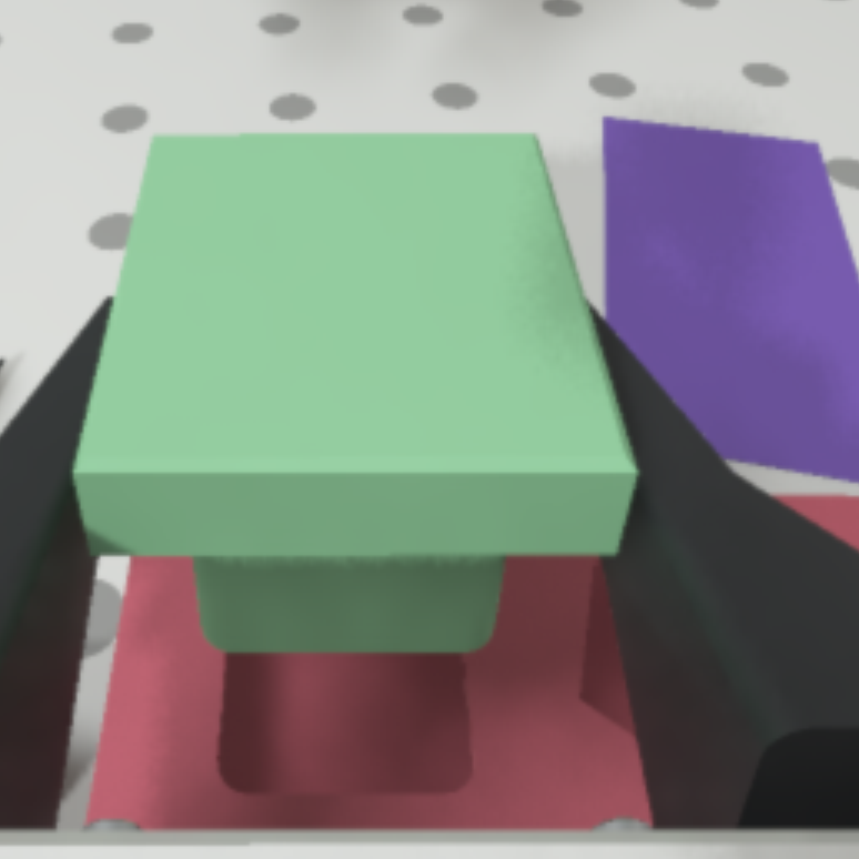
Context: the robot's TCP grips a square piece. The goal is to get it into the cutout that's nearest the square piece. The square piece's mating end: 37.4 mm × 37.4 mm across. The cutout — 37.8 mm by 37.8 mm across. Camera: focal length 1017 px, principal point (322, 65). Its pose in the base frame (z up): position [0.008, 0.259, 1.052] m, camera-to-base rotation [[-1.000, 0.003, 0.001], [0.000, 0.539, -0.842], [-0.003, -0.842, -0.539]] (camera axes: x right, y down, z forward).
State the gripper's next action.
It's lined up and straight, so guide it straight in.
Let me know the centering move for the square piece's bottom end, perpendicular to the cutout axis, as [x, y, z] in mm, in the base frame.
[-0.1, 0.0, 0.0]
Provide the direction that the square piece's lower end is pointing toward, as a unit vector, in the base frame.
[0.00, 0.00, -1.00]
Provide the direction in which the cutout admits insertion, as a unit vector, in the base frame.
[0.00, 0.00, -1.00]
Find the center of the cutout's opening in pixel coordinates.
(344, 657)
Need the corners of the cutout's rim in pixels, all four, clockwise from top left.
(233, 546), (450, 546), (478, 793), (214, 794)
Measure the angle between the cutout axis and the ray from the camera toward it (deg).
27.2 degrees
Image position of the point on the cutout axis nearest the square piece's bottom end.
(346, 519)
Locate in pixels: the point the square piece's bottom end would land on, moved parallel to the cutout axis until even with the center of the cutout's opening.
(343, 657)
